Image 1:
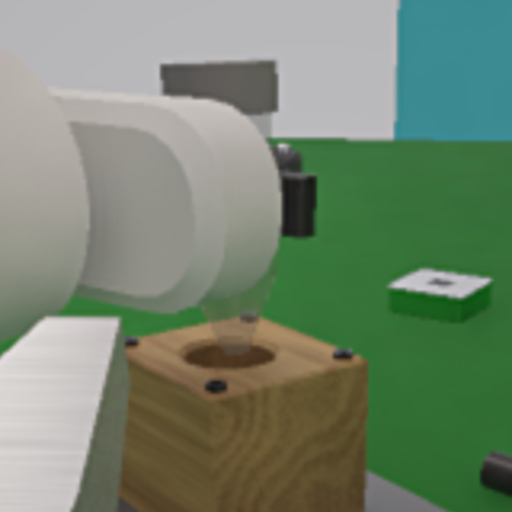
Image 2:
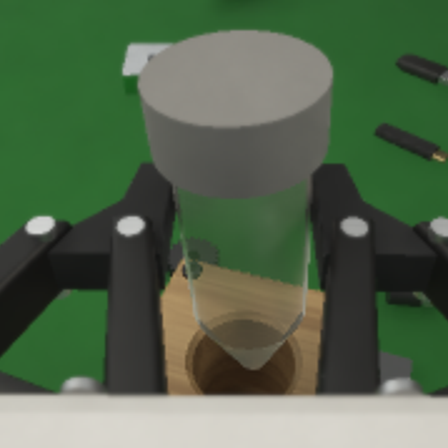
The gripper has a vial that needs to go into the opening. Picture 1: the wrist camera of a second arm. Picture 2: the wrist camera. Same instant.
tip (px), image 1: (235, 352)
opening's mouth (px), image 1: (229, 352)
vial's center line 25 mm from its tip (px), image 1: (231, 271)
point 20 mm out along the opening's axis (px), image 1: (228, 288)
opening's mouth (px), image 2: (243, 358)
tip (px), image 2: (253, 358)
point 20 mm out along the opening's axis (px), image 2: (244, 312)
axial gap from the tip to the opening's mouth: 0.3 mm
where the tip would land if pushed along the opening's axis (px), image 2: (253, 359)
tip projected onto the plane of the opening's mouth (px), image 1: (235, 353)
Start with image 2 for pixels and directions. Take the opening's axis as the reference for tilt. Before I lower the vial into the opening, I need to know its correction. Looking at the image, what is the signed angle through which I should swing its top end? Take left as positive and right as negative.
-3°
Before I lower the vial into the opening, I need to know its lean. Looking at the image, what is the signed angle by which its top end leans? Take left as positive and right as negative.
3°
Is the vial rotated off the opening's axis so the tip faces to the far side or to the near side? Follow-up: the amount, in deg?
0 degrees
